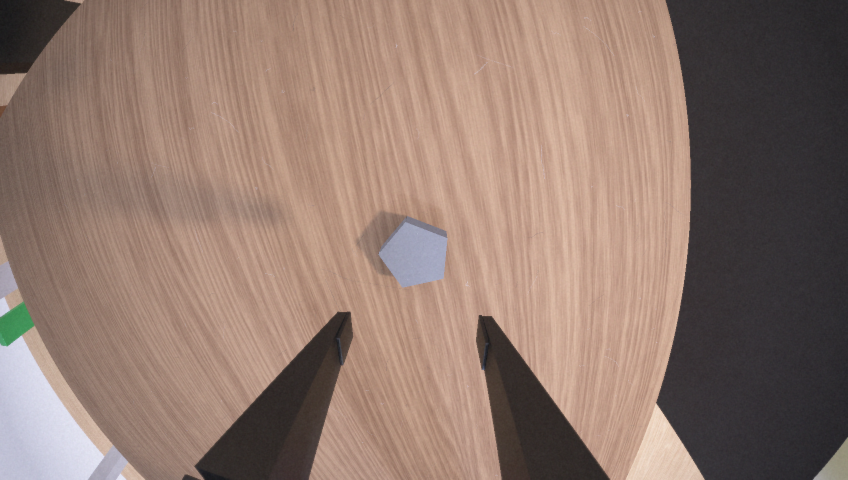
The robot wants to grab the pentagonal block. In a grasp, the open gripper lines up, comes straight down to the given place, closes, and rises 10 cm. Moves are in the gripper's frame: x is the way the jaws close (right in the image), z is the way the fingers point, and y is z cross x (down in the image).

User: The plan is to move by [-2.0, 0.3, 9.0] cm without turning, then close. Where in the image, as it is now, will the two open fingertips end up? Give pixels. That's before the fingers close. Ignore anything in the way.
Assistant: [351, 254] and [430, 256]

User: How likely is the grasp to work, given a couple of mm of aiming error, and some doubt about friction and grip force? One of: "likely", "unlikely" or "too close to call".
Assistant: unlikely

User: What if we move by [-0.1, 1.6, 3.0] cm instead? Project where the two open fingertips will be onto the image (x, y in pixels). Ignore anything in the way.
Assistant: [364, 318] and [465, 321]

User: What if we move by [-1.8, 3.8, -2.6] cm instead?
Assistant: [311, 418] and [433, 427]
